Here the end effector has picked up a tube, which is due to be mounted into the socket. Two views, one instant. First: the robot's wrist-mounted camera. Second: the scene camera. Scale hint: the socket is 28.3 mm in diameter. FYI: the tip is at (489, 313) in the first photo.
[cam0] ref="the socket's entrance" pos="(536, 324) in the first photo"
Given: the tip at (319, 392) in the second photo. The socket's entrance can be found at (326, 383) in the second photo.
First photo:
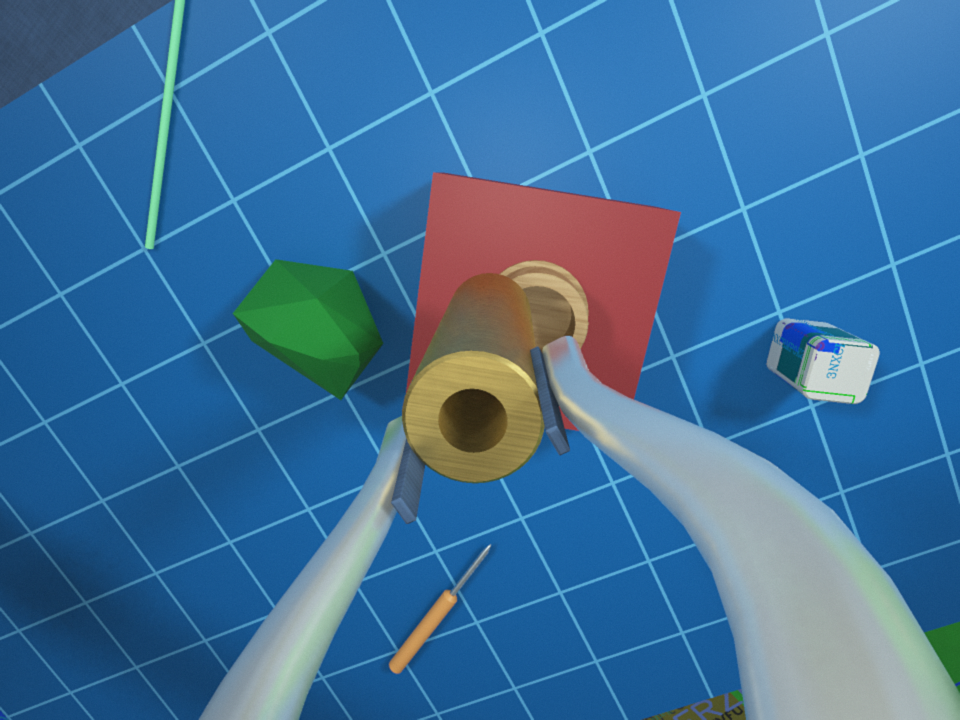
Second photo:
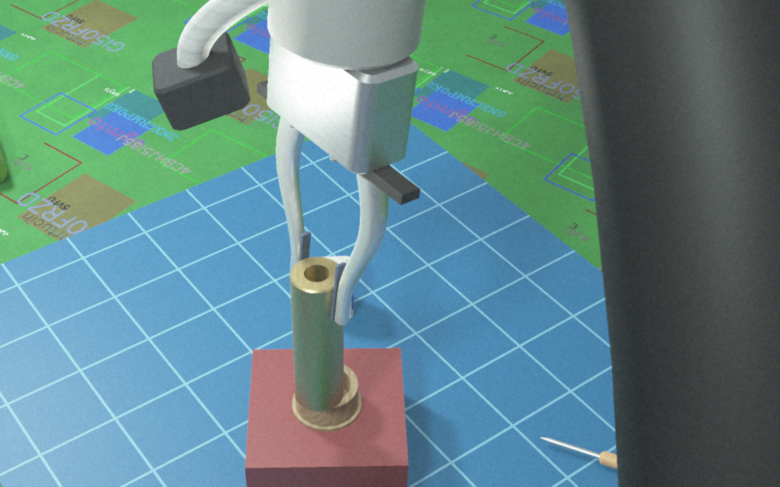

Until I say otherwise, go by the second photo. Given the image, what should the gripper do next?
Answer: Move the tube 4.3 mm to the right and 17.2 mm away from the viewer. Then slide it straight in.
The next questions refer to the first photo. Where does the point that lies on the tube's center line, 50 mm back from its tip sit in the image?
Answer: (483, 356)
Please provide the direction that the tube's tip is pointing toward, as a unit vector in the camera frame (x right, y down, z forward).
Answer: [0.05, -0.30, 0.95]
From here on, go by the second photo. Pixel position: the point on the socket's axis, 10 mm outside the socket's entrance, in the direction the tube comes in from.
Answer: (326, 372)
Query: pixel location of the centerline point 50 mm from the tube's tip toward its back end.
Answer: (318, 330)
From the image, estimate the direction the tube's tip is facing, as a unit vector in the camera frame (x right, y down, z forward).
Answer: [-0.03, 0.75, 0.66]
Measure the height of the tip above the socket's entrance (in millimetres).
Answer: 11.7 mm
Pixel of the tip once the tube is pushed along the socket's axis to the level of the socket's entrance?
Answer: (319, 406)
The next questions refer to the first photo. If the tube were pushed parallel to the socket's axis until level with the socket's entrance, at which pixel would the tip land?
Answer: (490, 306)
